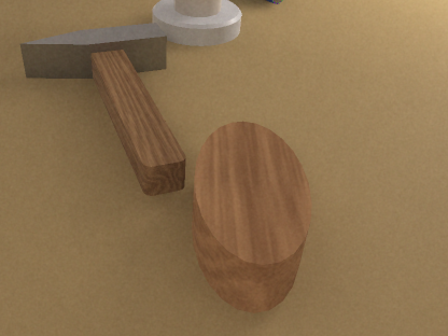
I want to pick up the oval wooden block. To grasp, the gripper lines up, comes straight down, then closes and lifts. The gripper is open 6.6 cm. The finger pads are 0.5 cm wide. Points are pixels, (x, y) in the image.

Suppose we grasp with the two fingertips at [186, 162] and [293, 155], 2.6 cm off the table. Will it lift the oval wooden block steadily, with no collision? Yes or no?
Yes
